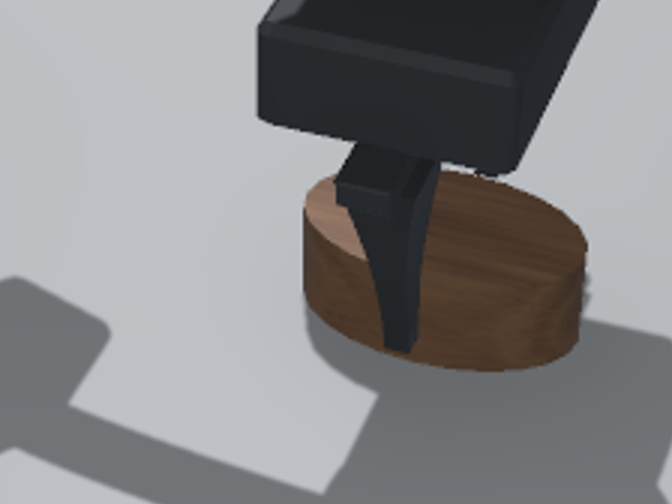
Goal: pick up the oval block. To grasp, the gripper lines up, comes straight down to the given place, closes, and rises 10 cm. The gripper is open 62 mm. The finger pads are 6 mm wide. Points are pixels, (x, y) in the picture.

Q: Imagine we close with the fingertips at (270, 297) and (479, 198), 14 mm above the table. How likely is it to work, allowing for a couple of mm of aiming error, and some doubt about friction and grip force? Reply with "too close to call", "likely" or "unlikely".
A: too close to call
